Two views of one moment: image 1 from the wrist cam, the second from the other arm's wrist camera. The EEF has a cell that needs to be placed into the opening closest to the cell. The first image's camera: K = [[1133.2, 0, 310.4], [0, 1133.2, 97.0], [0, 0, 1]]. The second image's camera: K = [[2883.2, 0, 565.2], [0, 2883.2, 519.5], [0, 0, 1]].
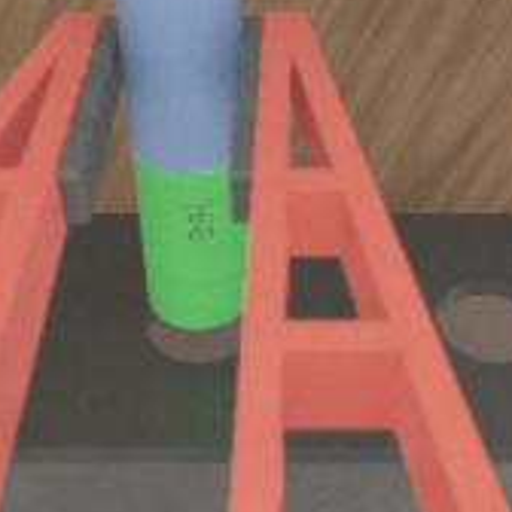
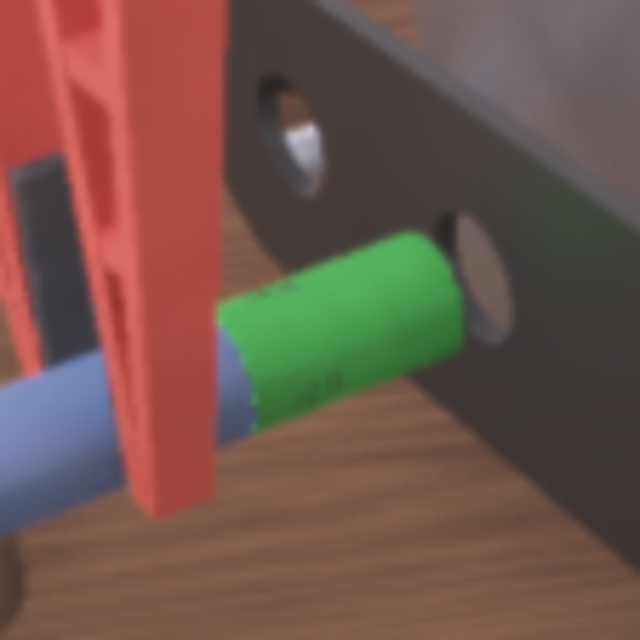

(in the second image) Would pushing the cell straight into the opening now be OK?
Yes. It's lined up and straight, so guide it straight in.
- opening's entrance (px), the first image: (203, 319)
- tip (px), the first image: (201, 293)
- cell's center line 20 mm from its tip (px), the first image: (189, 135)
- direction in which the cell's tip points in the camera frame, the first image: [0.00, 0.82, 0.57]
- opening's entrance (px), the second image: (472, 277)
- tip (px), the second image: (433, 292)
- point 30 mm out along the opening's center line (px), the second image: (147, 404)
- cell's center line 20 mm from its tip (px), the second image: (217, 377)
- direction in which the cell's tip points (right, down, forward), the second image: [0.82, -0.37, 0.43]
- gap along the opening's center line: 3.8 mm
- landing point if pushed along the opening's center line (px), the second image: (472, 277)
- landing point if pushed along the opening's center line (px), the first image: (203, 319)
